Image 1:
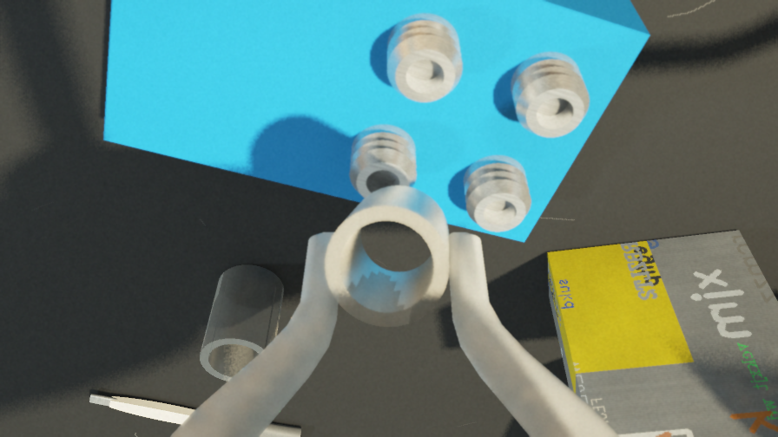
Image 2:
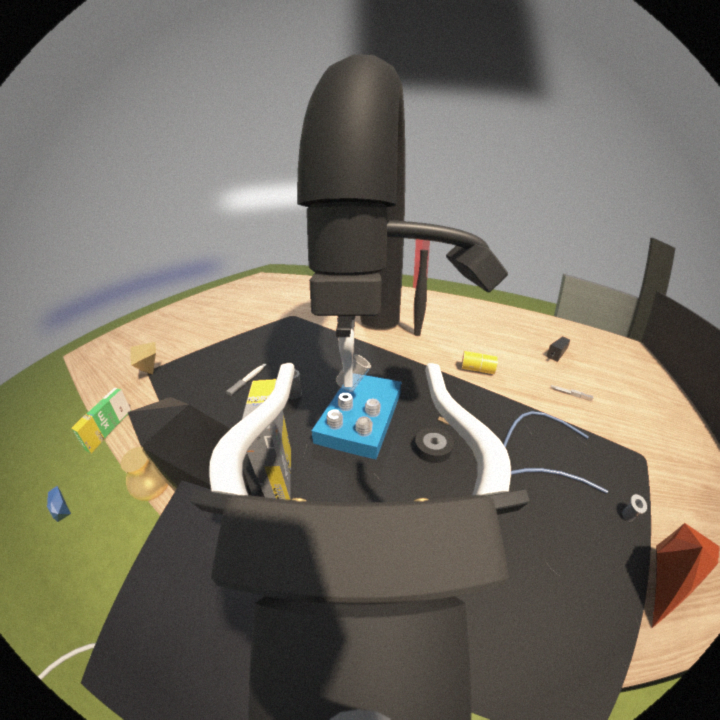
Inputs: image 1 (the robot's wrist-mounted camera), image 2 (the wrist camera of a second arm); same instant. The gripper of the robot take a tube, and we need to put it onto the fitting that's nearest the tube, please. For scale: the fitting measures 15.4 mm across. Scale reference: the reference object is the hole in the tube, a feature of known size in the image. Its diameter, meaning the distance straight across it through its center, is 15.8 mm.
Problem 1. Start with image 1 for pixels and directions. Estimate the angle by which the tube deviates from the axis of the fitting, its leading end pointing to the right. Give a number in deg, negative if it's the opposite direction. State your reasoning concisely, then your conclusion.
Leading end at (398, 235)
20 mm back along its center line: (391, 255)
If it were straight, that would be at (399, 307)
The difference has a component of 8.6 px to the left
At about 5.47 px/mm, that's 8.6 / 5.47 = 1.6 mm
Its tail end leans asin(1.6 / 20) = 5° that way, so its leading end points to the right
=> +5
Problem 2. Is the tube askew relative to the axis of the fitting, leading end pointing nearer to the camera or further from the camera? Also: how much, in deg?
Further, 32°
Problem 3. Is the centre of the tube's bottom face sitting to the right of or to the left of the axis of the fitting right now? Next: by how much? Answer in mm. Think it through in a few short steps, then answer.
Leading end at (398, 235), fitting at (382, 183)
Gap along the axis ≈ 17.4 mm
Pushed straight on, it lands at (398, 182)
Its miss has a component of 15.4 px to the right
Scale that way ≈ 4.43 px/mm
Offset = 15.4 / 4.43 = 3.5 mm
=> Right, 3.5 mm
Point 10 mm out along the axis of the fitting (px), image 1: (382, 212)
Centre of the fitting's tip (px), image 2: (345, 396)
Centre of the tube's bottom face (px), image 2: (345, 384)
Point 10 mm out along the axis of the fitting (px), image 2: (345, 388)
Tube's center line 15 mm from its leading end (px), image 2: (353, 372)
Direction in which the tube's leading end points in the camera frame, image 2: [-0.54, 0.77, 0.35]
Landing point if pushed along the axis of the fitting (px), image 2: (345, 398)
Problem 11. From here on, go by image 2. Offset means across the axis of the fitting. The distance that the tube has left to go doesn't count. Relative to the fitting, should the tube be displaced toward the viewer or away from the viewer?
Away from the viewer
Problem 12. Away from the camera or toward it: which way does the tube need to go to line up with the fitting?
away
